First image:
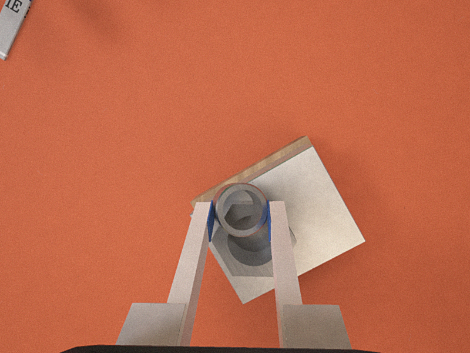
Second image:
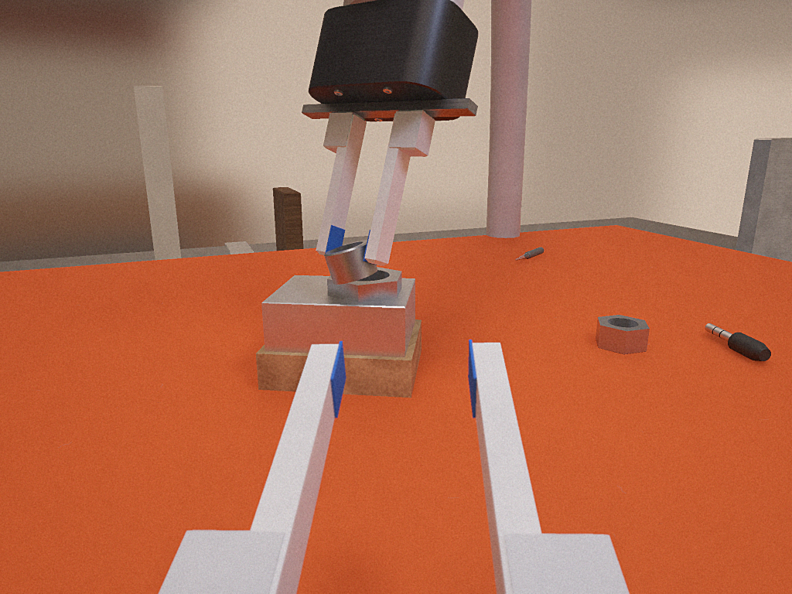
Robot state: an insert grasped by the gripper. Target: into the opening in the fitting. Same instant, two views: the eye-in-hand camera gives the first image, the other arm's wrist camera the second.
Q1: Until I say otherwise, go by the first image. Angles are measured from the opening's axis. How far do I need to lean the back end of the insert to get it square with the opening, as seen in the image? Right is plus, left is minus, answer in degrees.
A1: -13.2°
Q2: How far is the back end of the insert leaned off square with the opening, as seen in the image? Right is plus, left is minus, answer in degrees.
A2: 13.2°
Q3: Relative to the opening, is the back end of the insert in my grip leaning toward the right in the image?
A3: Yes
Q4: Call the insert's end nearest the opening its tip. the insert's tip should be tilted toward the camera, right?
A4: yes
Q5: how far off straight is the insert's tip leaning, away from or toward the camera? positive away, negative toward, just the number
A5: +9.5°
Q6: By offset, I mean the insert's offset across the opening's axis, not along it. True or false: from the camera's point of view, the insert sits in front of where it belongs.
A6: True
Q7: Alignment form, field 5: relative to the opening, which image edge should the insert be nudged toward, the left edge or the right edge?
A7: Right edge
